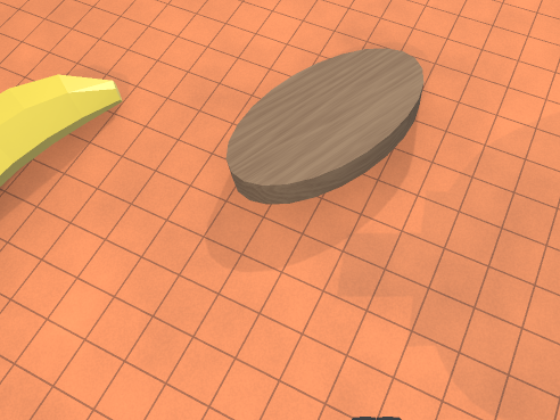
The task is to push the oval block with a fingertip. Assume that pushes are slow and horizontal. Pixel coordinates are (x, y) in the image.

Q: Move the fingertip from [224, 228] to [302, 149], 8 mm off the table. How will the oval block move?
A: It slides along with almost no turn.
